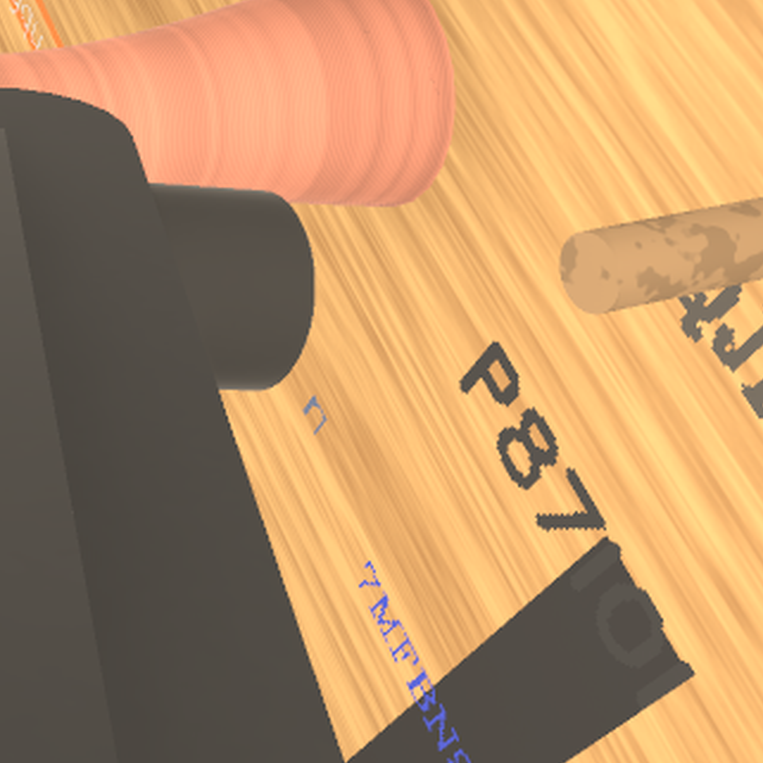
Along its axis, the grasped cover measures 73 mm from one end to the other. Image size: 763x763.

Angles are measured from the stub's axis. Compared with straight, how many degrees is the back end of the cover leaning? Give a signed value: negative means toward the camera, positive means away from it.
-3°

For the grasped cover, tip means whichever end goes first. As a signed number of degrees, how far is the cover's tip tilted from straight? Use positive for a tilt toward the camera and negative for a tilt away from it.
-3°

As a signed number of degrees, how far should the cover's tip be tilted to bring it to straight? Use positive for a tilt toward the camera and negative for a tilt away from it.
+3°

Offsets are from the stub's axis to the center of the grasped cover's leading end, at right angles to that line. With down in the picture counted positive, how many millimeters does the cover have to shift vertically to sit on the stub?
3.1 mm

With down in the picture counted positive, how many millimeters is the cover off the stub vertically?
-3.1 mm

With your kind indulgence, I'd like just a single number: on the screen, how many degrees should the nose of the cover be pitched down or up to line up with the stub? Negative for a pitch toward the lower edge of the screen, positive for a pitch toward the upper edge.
+11°

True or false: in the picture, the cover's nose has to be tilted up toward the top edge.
True

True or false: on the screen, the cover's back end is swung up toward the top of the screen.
True

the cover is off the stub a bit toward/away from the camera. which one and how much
toward, 1.6 mm

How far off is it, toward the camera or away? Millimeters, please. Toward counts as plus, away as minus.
+1.6 mm

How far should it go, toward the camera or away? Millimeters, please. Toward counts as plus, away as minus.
-1.6 mm
